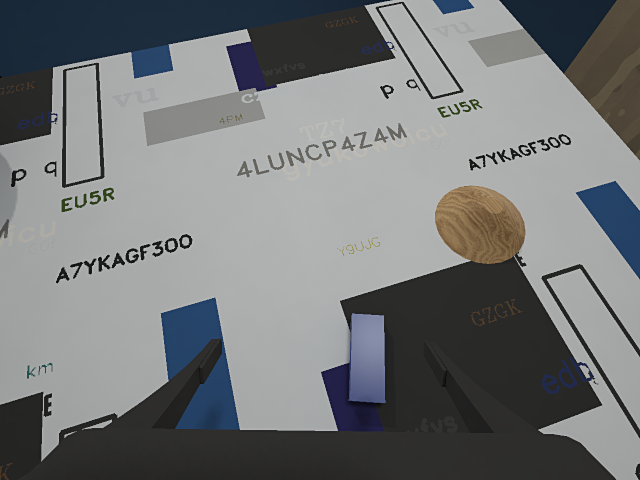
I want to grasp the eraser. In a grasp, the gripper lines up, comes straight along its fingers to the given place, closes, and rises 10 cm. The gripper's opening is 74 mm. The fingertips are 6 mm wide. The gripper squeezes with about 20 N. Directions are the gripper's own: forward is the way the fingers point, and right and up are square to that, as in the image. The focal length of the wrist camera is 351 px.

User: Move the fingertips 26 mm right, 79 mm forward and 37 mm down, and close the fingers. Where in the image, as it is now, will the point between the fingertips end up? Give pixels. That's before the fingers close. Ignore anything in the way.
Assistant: (365, 344)

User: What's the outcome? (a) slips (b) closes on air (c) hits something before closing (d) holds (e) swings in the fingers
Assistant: d
